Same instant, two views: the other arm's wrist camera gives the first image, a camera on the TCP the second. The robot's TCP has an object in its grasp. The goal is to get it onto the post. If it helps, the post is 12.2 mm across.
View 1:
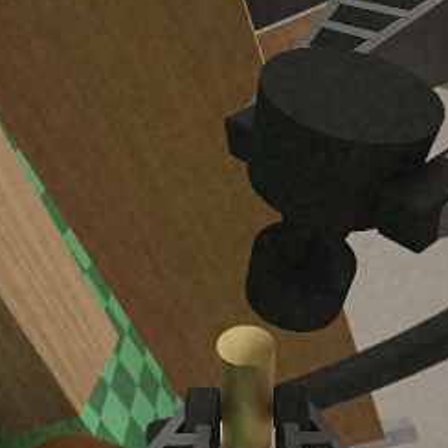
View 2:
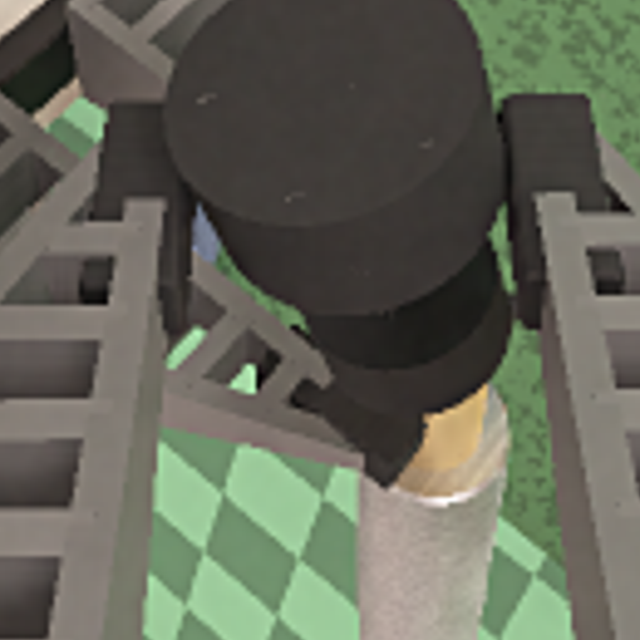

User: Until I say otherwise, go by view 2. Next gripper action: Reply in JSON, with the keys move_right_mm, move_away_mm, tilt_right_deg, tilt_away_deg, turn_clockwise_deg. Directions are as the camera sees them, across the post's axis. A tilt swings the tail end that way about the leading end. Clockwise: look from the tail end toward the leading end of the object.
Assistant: {"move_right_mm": 2.7, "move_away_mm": 9.5, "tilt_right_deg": 12, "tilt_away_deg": 2, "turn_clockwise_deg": 0}
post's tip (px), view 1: (246, 344)
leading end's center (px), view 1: (293, 294)
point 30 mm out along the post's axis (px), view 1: (244, 217)
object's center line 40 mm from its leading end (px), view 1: (349, 102)
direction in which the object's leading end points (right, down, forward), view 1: [-0.13, 0.63, 0.77]
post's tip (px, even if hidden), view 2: (443, 299)
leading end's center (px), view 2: (416, 326)
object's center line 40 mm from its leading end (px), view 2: (325, 96)
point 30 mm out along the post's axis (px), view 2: (456, 142)
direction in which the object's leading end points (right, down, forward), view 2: [0.22, 0.63, 0.74]
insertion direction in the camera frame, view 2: [0.02, 0.66, 0.75]
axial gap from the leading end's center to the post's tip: 11.0 mm
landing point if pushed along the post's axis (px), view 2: (413, 376)
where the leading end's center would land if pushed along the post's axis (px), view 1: (291, 335)
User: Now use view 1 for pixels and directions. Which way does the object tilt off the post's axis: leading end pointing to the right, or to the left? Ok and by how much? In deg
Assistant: left, 8°
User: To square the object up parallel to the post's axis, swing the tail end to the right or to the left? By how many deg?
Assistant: left, 8°
